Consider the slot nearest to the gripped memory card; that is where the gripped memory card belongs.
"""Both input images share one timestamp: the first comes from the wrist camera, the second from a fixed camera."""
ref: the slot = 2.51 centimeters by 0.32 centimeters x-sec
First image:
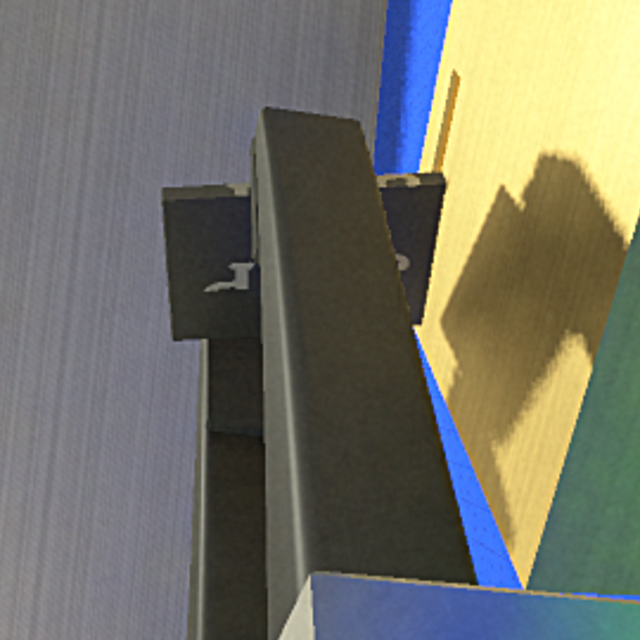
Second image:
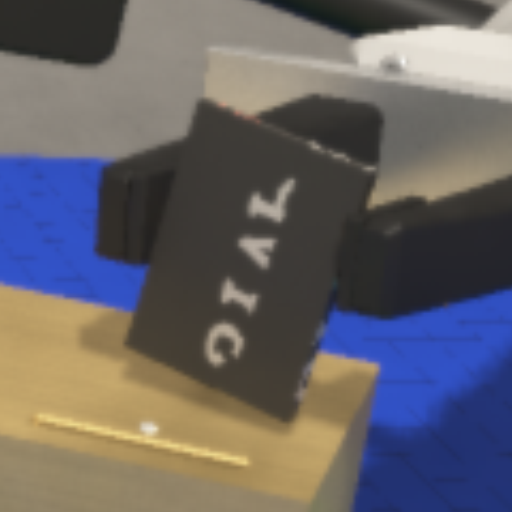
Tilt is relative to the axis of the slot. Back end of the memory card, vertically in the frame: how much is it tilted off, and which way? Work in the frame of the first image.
7°, down

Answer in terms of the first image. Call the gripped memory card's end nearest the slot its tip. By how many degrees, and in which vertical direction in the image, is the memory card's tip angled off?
7° up

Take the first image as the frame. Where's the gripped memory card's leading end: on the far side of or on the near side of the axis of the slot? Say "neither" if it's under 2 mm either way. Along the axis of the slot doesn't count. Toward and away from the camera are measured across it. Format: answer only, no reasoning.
Near side

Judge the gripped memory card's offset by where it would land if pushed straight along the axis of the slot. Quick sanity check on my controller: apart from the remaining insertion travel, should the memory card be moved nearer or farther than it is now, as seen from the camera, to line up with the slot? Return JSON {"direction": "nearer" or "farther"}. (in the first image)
{"direction": "farther"}

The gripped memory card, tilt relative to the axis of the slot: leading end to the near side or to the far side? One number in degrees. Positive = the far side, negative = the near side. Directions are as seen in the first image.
-3

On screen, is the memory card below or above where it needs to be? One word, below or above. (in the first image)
below

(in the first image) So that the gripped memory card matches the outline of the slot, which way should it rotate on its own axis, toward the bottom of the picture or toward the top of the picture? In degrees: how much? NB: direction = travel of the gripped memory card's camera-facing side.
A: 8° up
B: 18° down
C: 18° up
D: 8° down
C
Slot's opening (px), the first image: (437, 168)
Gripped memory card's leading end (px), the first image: (432, 253)
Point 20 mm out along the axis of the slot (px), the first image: (287, 157)
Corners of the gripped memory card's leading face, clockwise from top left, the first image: (443, 171), (447, 183), (422, 325), (419, 313)
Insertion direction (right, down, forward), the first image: [0.99, 0.06, 0.09]
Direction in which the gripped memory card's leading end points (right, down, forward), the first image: [1.00, -0.06, 0.03]
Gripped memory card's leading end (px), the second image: (207, 383)
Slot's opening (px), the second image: (138, 441)
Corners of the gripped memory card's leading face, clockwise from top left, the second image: (123, 346), (132, 344), (294, 422), (286, 424)
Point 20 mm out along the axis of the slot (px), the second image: (165, 275)
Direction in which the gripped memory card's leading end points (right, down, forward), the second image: [-0.29, 0.87, 0.39]
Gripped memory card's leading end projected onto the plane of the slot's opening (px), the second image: (203, 411)
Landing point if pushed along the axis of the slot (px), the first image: (462, 254)

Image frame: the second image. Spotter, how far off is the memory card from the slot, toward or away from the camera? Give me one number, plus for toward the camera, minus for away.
-15.7 mm

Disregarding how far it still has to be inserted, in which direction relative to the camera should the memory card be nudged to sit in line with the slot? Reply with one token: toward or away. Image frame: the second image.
toward

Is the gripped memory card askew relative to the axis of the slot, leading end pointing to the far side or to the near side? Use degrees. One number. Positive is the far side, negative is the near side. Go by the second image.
+1

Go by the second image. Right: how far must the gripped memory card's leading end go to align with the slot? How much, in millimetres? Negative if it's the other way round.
-7.0
